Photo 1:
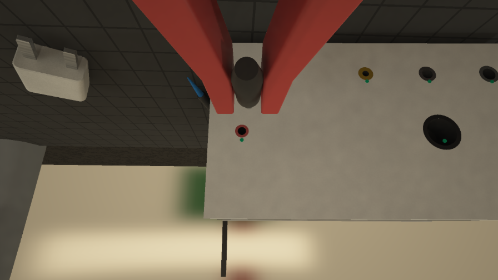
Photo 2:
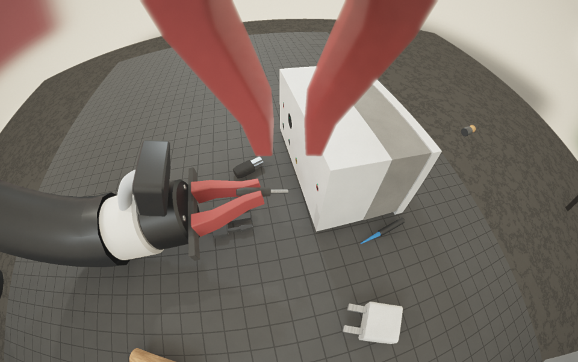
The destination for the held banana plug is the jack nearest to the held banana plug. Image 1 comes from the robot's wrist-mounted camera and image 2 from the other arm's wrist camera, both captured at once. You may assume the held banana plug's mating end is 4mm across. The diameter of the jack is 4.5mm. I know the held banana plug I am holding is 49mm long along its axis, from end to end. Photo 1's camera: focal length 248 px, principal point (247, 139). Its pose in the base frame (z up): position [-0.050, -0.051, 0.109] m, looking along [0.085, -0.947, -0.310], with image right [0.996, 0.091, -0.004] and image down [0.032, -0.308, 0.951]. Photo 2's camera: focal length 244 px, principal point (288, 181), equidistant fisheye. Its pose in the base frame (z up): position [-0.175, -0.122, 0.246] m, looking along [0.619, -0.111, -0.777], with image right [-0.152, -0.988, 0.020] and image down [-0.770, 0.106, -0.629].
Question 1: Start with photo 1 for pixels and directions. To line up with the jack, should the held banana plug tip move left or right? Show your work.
Tip at (248, 104), jack at (241, 131)
Gap along the axis ≈ 27.8 mm
Pushed straight in, it lands at (248, 127)
Its miss has a component of 6.8 px right
Scale that way ≈ 1.89 px/mm
Offset = 6.8 / 1.89 = 3.6 mm
Answer: Left
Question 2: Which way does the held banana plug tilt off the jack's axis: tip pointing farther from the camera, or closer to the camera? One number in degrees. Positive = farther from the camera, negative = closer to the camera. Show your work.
Tip at (248, 104)
30 mm back along its center line: (247, 87)
If it were straight, that would be at (249, 61)
The difference has a component of 24.1 px closer to the camera
At about 2.85 px/mm, that's 24.1 / 2.85 = 8.5 mm
Its back end leans asin(8.5 / 30) = 16° that way, so its tip points farther from the camera
Answer: 16
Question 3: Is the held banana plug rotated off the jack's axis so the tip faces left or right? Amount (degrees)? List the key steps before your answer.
Tip at (248, 104)
30 mm back along its center line: (247, 87)
If it were straight, that would be at (249, 61)
The difference has a component of 2.4 px left
At about 3.28 px/mm, that's 2.4 / 3.28 = 0.7 mm
Its back end leans asin(0.7 / 30) = 1° that way, so its tip points right
Answer: 1° right
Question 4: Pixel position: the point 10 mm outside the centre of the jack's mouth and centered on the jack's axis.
(241, 124)
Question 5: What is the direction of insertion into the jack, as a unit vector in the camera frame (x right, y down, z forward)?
[0.00, 0.31, 0.95]
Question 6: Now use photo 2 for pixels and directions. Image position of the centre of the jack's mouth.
(317, 187)
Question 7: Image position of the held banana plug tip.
(287, 191)
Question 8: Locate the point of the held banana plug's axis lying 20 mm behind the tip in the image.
(267, 191)
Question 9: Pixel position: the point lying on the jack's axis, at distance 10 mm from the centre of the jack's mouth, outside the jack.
(307, 189)
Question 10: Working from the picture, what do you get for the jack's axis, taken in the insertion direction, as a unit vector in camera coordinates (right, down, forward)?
[0.97, -0.18, 0.17]
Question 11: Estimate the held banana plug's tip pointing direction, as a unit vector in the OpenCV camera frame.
[0.92, 0.00, 0.39]
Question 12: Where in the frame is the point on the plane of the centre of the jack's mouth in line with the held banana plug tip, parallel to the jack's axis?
(315, 186)
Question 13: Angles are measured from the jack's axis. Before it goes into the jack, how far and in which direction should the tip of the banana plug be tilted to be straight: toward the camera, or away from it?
14° toward the camera
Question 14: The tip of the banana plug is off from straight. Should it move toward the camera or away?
toward
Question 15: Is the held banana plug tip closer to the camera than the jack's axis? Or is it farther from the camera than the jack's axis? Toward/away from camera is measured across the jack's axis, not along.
Farther
